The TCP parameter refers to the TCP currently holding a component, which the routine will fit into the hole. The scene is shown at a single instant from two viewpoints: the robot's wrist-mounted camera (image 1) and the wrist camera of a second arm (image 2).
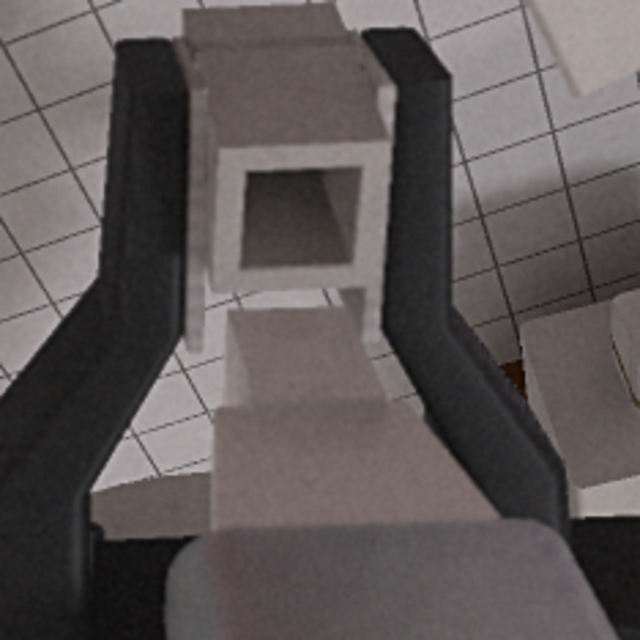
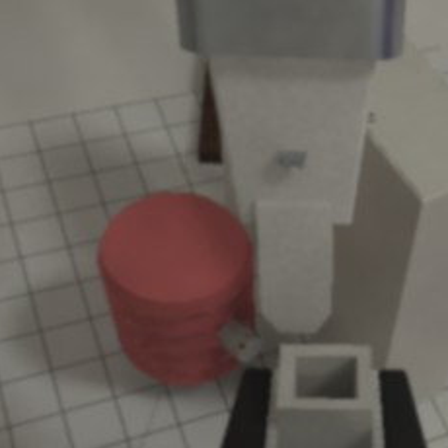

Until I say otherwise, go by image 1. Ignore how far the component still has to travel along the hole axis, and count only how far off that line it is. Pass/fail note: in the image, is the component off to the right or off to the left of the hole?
Off to the left
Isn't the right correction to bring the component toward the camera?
Yes
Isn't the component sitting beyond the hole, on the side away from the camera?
Yes
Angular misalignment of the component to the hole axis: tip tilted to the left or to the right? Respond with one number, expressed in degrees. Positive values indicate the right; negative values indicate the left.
-2
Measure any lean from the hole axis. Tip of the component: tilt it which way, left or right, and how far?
2° to the right
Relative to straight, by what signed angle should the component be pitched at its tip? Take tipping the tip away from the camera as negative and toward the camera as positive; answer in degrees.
+9°
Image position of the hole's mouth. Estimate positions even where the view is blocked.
(299, 219)
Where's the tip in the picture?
(274, 337)
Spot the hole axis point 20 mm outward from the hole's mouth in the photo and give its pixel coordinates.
(342, 355)
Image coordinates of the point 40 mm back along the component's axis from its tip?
(374, 617)
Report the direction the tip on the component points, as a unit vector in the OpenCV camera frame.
[-0.03, -0.47, 0.88]
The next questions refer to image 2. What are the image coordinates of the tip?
(298, 323)
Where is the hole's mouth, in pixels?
(325, 375)
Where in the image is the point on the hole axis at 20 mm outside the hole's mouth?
(326, 272)
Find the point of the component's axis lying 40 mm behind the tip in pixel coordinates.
(292, 25)
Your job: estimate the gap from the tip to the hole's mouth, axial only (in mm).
13.1 mm
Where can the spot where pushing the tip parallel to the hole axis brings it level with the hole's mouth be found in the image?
(299, 388)
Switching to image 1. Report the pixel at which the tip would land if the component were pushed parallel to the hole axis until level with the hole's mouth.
(251, 250)
